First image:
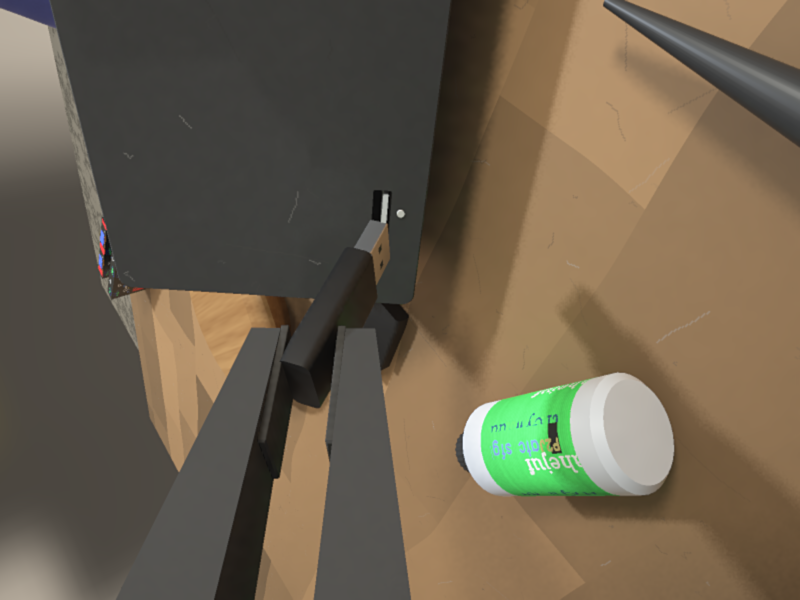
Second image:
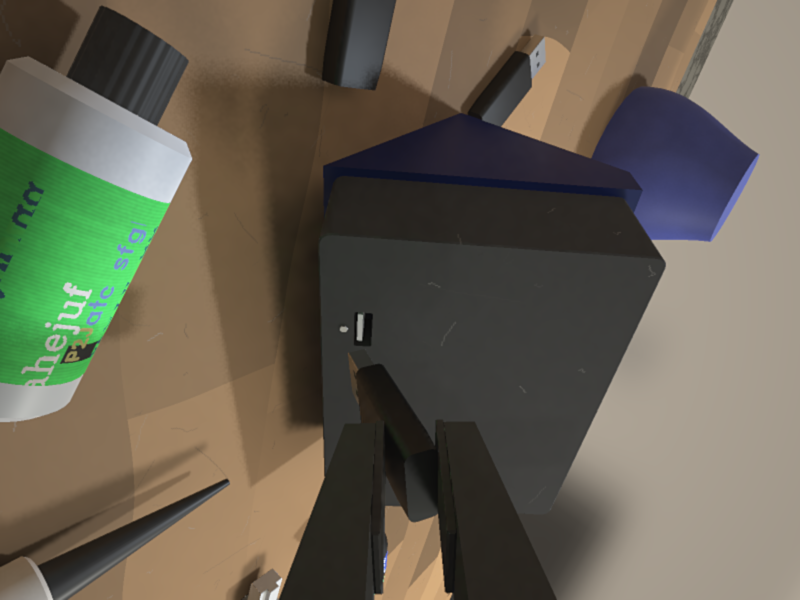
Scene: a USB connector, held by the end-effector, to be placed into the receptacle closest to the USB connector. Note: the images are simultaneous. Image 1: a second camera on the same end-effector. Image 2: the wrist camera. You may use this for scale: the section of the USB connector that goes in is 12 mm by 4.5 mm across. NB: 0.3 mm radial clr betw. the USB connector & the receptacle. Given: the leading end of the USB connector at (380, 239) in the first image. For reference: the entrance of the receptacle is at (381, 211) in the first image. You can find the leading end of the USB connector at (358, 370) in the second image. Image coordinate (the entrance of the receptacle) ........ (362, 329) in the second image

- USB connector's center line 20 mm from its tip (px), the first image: (348, 297)
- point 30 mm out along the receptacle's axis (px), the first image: (380, 269)
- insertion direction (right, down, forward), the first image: [-0.02, -0.57, 0.82]
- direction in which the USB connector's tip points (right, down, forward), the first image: [0.34, -0.73, 0.60]
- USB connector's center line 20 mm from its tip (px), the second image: (382, 414)
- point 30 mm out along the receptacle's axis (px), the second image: (353, 416)
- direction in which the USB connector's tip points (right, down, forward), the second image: [-0.34, -0.36, 0.87]
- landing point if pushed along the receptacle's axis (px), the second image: (362, 329)
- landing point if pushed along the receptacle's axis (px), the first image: (381, 212)
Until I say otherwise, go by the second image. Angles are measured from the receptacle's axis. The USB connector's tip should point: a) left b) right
b
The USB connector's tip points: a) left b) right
a
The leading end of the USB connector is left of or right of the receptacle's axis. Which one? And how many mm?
0.0 mm
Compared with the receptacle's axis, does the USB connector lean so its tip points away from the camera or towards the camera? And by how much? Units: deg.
19° away
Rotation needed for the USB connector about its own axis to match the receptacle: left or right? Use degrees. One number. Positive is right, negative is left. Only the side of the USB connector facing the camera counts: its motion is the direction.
5
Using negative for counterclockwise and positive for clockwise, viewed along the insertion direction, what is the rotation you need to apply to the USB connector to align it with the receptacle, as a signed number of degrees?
+5°
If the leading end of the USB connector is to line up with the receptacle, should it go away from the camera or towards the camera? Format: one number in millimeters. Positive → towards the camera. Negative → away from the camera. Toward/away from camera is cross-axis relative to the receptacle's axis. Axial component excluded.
0.0
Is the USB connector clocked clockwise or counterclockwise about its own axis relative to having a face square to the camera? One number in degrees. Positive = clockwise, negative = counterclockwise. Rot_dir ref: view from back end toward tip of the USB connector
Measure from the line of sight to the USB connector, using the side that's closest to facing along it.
20
